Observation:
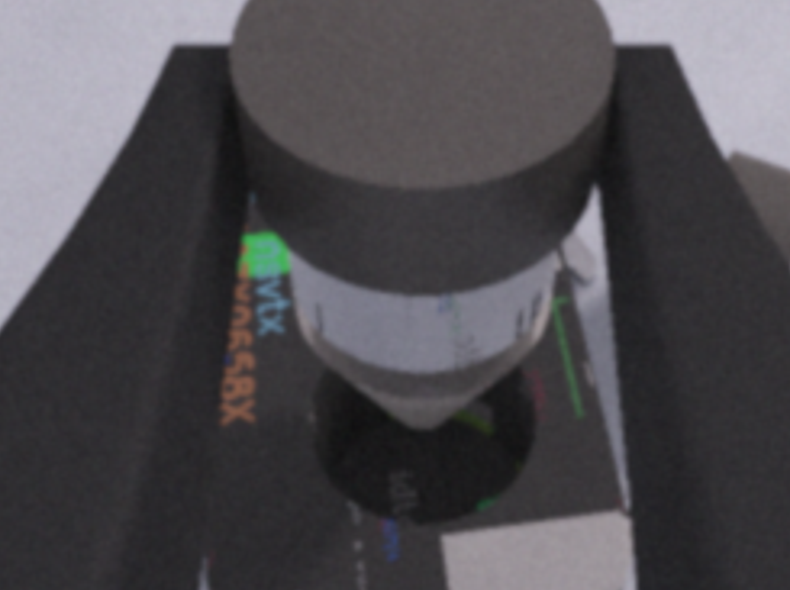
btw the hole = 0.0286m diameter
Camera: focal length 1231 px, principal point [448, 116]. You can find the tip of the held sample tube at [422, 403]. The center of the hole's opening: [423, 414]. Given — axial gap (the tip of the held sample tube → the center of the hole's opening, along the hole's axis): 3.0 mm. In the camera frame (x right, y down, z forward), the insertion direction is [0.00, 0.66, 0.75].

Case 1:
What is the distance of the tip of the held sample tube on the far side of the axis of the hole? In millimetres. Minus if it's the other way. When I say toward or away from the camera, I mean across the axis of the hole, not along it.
-0.1
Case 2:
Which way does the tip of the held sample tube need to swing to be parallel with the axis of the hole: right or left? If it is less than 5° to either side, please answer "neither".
neither
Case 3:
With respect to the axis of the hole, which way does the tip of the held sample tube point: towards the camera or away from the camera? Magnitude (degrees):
Towards, 2.1°
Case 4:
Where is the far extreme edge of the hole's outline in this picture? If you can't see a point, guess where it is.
[420, 317]
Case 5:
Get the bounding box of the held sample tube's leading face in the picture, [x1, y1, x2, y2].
[394, 379, 450, 429]
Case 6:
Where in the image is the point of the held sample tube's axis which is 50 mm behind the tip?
[422, 132]
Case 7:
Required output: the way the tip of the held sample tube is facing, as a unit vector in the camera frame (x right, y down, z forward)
[-0.02, 0.68, 0.73]
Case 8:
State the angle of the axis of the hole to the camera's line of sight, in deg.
27.4°
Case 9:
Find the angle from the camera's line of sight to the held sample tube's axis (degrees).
30.0°
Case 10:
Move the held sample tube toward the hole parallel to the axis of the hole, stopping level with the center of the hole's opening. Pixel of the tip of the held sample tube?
[423, 415]
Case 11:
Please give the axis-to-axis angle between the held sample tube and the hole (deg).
2.3°
